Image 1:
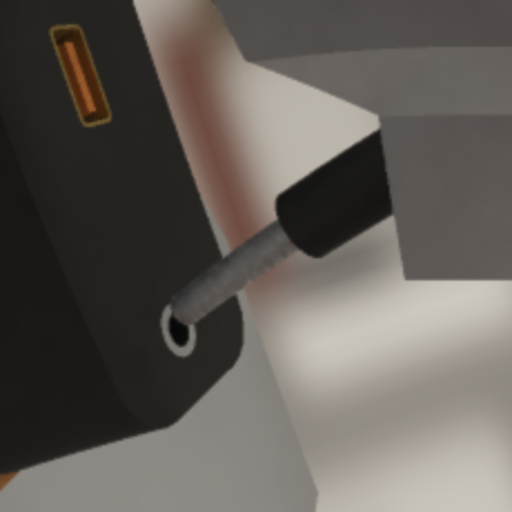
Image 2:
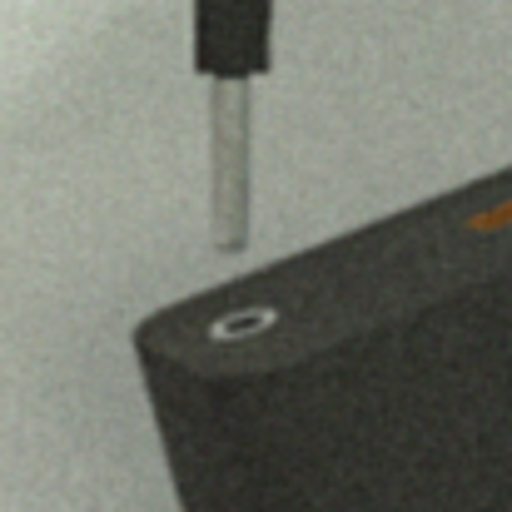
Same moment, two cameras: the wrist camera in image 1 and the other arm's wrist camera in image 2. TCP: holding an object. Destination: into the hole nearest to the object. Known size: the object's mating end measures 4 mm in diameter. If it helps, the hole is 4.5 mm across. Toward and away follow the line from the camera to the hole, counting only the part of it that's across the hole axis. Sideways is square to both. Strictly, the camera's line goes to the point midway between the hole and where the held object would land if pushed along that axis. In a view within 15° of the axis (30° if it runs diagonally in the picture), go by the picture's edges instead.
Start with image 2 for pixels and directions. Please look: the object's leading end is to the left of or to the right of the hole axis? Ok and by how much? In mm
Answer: right, 0.6 mm
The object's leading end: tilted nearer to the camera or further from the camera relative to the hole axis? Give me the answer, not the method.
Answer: nearer
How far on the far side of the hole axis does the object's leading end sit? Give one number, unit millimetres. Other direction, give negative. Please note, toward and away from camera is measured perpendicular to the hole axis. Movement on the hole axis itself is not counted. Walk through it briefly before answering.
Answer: Image 2: leading end at [230, 249], hole at [243, 323]
Image 1: leading end at [180, 312], hole at [178, 329]
Let g be the gap along the axis, d the offset away from image 2's camera, and s the offset to the right in image 2
s ≈ 0.6 mm
In image 2 it looks 7.8 mm out along the axis: 0.95 g + 0.31 d = 7.8
In image 1 it looks 0.7 mm out along the axis: 0.83 g - 0.56 d + 0.09 s = 0.7
Solving: g = 5.8 mm, d = 7.4 mm
=> +7.4
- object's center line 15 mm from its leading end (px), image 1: [279, 240]
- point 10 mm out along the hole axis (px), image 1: [246, 308]
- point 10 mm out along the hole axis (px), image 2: [219, 232]
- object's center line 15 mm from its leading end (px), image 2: [231, 102]
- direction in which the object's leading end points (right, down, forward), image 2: [0.01, 0.94, 0.34]
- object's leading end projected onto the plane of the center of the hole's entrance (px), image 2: [243, 301]
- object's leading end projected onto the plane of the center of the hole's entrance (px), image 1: [140, 326]
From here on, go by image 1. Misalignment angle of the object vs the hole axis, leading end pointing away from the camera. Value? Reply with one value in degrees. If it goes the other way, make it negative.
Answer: +4
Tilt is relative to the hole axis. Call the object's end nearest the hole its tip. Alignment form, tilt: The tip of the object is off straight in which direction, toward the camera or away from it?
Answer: The tip is off straight by 4° away from the camera.
